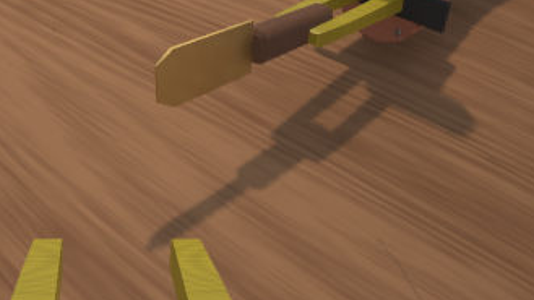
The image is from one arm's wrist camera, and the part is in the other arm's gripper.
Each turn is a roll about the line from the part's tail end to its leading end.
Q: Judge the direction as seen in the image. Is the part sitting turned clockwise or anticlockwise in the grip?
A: anticlockwise
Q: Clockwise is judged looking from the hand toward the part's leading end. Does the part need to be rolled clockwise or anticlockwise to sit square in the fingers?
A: anticlockwise
